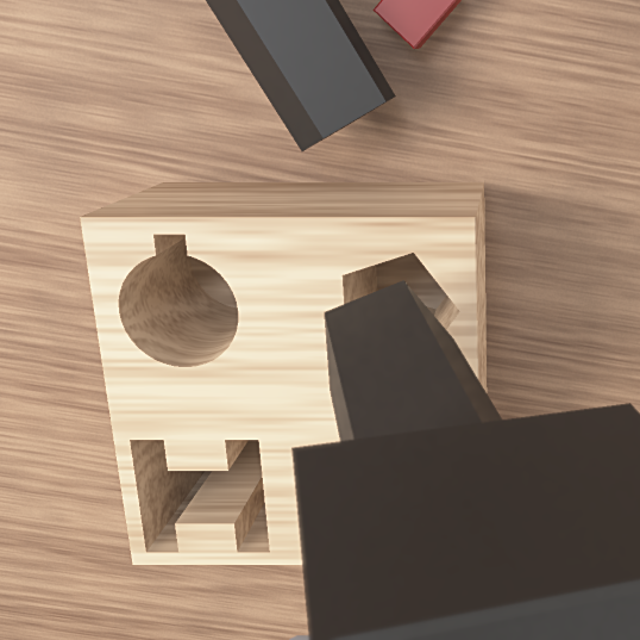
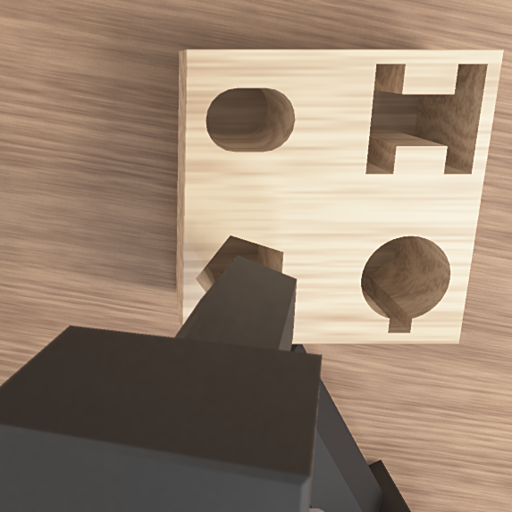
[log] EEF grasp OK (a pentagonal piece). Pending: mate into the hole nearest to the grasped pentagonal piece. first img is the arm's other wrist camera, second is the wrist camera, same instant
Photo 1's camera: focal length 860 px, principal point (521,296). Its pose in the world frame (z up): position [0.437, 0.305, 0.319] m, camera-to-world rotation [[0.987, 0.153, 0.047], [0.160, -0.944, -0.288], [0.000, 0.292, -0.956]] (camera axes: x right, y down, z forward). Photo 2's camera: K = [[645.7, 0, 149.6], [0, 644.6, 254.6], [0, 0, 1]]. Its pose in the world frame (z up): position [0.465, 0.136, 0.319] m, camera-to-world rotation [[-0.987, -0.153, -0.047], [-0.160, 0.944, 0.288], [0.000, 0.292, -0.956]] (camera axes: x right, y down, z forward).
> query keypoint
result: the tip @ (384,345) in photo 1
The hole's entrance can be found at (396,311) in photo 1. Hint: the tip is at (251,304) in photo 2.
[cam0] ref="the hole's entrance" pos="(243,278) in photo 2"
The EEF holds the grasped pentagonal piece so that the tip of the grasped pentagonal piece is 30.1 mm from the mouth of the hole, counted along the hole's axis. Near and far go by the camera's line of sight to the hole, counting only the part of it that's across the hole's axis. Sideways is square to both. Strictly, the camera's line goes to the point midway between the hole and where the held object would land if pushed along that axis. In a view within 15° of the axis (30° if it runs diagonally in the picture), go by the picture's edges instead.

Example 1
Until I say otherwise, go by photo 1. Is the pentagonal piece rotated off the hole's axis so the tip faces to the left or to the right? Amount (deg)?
15.8° left

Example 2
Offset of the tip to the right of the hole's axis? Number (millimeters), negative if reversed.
+1.1
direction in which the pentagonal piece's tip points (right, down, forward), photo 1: [-0.29, -0.31, 0.91]
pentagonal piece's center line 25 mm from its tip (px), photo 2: (241,328)
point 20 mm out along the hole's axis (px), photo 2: (250,295)
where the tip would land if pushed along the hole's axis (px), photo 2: (240,278)
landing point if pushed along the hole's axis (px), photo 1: (399,312)

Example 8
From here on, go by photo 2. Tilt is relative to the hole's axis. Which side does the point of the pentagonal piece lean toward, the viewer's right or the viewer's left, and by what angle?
The viewer's right, 14.4°

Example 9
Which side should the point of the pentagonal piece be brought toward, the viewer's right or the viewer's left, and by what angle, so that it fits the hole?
The viewer's left, 14.4°
